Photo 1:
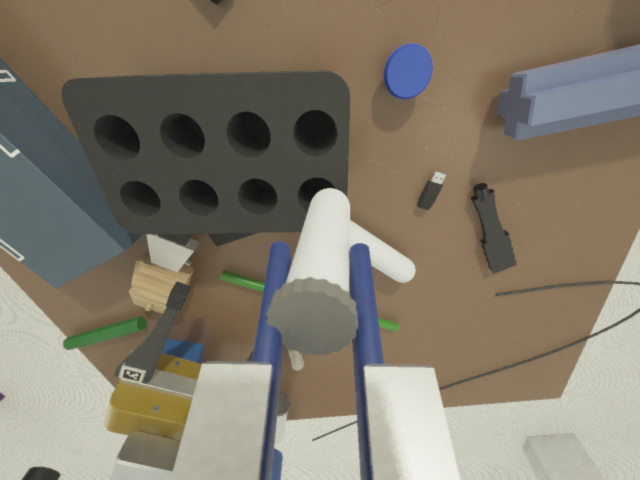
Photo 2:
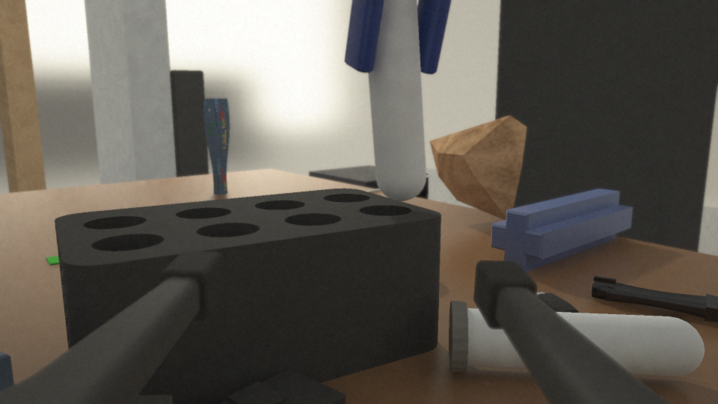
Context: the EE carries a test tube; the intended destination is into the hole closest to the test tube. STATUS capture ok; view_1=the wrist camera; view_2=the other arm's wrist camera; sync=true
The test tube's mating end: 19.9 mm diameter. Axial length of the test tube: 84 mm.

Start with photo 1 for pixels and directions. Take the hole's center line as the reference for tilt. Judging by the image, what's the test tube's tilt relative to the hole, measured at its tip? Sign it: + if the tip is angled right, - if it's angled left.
5.0°

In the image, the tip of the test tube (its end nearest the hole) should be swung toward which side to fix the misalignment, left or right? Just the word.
left

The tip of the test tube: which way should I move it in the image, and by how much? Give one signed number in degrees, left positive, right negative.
5.0°

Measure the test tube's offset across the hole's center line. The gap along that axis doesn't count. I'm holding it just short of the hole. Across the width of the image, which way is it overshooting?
To the right.

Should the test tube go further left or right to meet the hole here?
left

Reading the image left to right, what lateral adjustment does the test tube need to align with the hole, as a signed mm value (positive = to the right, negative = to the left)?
-7.3 mm

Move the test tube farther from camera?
No

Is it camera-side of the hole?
No.

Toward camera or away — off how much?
1.1 mm away from the camera.
